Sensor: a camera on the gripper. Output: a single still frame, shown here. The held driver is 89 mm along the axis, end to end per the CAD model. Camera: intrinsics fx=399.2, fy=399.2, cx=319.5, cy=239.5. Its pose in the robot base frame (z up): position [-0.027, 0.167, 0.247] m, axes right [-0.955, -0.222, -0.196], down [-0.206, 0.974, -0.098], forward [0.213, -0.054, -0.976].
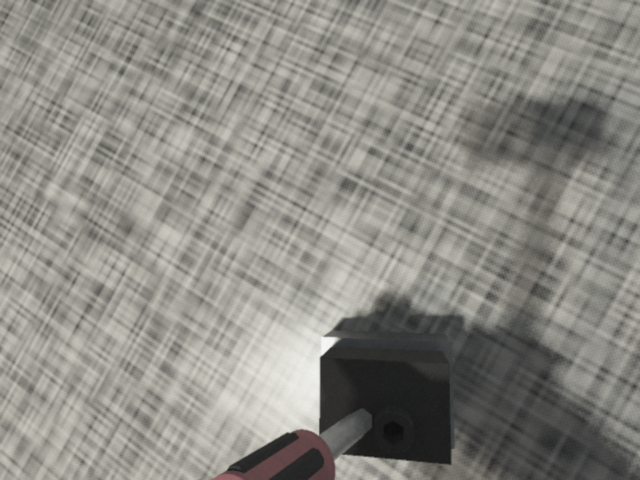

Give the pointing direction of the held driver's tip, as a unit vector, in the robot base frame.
[-0.27, -0.04, -0.96]
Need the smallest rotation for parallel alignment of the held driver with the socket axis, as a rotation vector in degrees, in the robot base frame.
[2, -16, 0]
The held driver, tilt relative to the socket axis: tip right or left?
right
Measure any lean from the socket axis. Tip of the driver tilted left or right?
Right
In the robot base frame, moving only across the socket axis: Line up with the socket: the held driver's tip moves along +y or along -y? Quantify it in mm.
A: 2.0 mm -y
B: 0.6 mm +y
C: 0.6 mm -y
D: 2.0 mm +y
D
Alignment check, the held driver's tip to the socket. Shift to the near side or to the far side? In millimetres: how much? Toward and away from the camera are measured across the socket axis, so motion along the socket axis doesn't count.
far side, 2.8 mm
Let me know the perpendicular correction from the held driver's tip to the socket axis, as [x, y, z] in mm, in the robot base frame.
[-13.2, 2.0, 0.0]
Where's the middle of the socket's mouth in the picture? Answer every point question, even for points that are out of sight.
(393, 432)
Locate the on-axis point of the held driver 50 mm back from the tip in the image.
(305, 464)
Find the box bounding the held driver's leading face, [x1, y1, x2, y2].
[355, 409, 371, 429]
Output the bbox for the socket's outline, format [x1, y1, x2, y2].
[382, 421, 403, 444]
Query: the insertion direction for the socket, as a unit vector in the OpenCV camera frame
[0.20, 0.10, 0.98]
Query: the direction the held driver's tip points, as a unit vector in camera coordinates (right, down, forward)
[0.46, 0.12, 0.88]
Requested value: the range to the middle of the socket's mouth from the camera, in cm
18.9 cm
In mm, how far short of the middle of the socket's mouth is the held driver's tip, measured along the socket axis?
1.2 mm
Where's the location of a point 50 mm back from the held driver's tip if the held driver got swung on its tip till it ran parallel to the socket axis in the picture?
(348, 475)
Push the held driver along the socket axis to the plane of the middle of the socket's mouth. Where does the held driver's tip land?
(363, 418)
